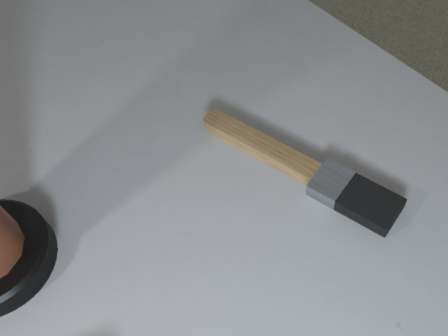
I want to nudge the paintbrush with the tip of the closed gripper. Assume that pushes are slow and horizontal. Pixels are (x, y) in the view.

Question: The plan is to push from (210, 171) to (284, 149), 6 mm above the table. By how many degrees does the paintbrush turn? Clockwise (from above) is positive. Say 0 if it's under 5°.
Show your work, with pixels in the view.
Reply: In the view, it goes mostly right.
The center of mass is at (308, 171).
The push's line passes above the center of mass.
Pushing right, above the center of mass, turns it clockwise.
Answer: 13
